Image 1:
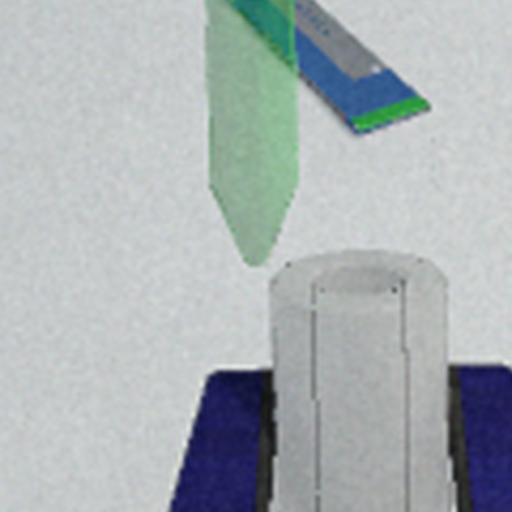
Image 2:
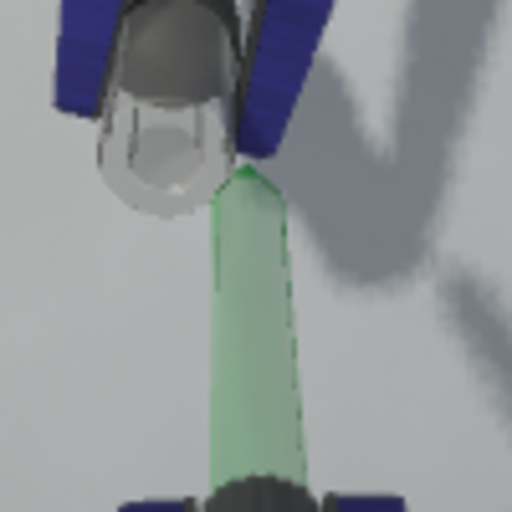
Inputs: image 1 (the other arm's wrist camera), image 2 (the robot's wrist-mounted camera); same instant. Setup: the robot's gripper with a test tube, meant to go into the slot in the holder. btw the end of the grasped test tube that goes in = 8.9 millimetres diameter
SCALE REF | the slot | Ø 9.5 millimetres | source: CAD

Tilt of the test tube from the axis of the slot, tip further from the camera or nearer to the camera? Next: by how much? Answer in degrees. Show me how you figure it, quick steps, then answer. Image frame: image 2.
Tip at (246,171)
50 mm back along its center line: (258,465)
If it were straight, that would be at (258,465)
The difference has a component of 0.0 px further from the camera
At about 8.35 px/mm, that's 0.0 / 8.35 = 0.0 mm
Its rear end leans asin(0.0 / 50) = 0° that way
=> 0°
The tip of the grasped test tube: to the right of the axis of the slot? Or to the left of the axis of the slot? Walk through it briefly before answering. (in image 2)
Tip at (246,171), slot at (165,159)
Gap along the axis ≈ 2.4 mm
Pushed straight in, it lands at (245,161)
Its miss has a component of 80.6 px to the right
Scale that way ≈ 7.67 px/mm
Offset = 80.6 / 7.67 = 10.5 mm
=> Right
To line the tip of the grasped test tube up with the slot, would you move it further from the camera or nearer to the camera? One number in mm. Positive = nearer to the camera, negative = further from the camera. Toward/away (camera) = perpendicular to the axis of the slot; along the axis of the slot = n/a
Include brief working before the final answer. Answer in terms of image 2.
Image 2: tip at (246,171), slot at (165,159)
Image 1: tip at (256,262), slot at (358,276)
Let g be the gap along the axis, d the offset away from image 2's camera, and s the offset to the right in image 2
s ≈ 10.5 mm
In image 2 it looks 0.9 mm out along the axis: 0.53 g + 0.85 d - 0.05 s = 0.9
In image 1 it looks 1.5 mm out along the axis: 0.95 g + 0.32 d - 0.08 s = 1.5
Solving: g = 2.4 mm, d = 0.2 mm
=> +0.2
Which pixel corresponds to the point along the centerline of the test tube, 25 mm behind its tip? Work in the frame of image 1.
(250,11)
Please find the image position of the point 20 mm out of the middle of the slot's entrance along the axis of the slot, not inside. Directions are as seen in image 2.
(159,251)
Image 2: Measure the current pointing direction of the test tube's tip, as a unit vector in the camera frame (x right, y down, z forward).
[0.01, -0.38, 0.92]
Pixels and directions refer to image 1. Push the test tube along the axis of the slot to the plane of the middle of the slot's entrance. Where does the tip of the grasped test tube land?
(256,287)
